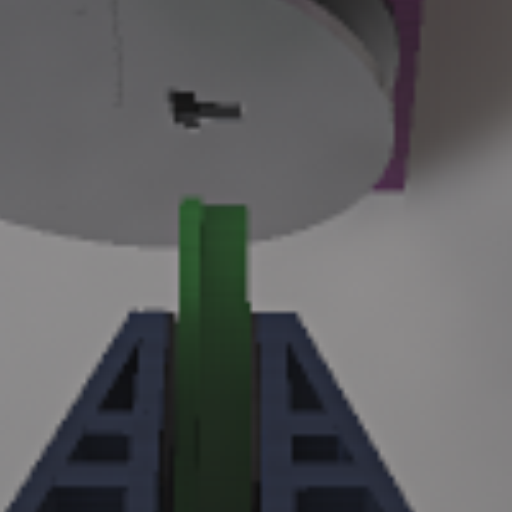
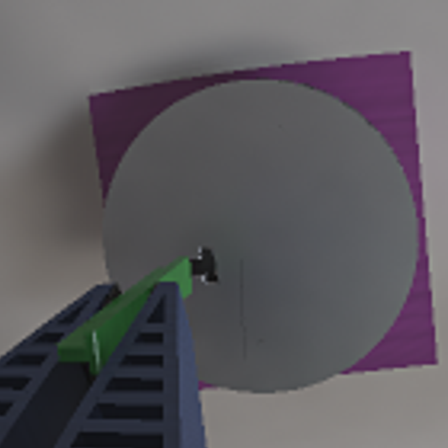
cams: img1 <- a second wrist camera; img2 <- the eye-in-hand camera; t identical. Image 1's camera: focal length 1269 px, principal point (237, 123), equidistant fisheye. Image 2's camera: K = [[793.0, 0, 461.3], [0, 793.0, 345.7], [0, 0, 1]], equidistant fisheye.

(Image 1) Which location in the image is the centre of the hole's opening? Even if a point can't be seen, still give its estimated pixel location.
(206, 112)

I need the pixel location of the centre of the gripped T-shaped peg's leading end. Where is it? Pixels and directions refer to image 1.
(215, 209)

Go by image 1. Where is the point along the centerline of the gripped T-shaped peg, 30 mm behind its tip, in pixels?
(213, 484)

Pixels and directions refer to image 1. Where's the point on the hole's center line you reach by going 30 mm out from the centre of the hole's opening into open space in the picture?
(167, 371)

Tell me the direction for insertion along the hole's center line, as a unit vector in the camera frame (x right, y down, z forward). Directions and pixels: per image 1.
[0.12, -0.86, 0.49]

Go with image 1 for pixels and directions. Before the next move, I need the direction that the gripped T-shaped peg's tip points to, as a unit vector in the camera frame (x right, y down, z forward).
[0.00, -0.86, 0.50]

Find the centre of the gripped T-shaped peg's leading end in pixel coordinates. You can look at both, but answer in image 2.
(174, 273)

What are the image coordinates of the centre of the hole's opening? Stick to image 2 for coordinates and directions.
(197, 267)

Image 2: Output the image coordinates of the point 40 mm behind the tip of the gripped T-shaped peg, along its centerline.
(90, 343)

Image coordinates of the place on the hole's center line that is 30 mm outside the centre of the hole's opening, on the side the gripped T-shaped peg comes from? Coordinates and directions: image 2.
(164, 309)

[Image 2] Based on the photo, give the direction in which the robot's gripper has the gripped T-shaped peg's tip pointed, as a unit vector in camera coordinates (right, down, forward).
[0.00, -0.35, 0.94]

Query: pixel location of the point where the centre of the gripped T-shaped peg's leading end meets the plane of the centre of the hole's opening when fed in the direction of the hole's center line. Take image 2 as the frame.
(186, 260)

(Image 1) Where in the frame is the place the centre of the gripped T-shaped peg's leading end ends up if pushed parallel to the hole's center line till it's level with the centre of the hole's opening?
(227, 121)

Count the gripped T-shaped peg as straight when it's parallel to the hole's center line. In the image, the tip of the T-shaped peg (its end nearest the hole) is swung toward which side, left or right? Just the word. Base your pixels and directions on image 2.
right

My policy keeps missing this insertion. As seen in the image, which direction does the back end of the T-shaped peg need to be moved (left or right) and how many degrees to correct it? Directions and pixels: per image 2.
Right, 7 degrees
